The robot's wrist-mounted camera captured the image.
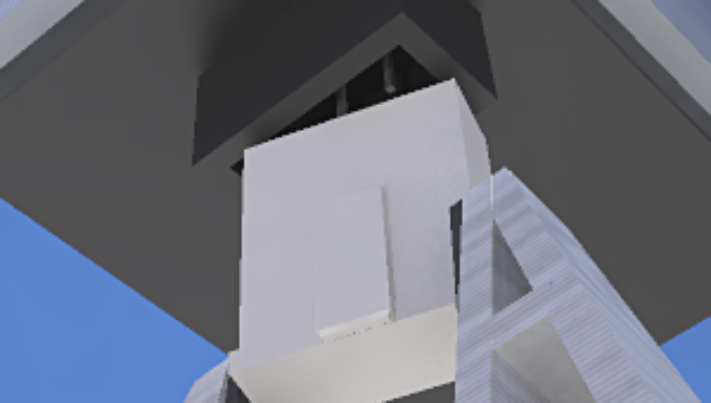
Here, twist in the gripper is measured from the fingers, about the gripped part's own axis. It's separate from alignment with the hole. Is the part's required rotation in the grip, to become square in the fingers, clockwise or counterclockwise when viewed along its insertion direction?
Counterclockwise
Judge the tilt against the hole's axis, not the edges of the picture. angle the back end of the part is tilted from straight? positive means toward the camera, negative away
-3°
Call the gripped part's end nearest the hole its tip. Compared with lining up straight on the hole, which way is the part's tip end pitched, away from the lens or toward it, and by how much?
Toward the lens, 3°
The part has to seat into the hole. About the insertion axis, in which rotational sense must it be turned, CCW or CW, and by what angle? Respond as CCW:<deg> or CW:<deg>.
CCW:19
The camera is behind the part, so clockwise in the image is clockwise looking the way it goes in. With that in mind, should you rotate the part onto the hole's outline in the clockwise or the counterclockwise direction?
Rotate it in the counterclockwise direction.
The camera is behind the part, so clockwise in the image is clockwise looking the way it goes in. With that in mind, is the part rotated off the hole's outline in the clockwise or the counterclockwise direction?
It's rotated off in the clockwise direction.
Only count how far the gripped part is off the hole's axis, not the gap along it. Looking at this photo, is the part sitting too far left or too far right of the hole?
It's sitting too far right.
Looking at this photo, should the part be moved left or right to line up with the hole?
It should be moved left.
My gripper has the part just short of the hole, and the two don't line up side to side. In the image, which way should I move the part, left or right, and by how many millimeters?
Left, 2 mm
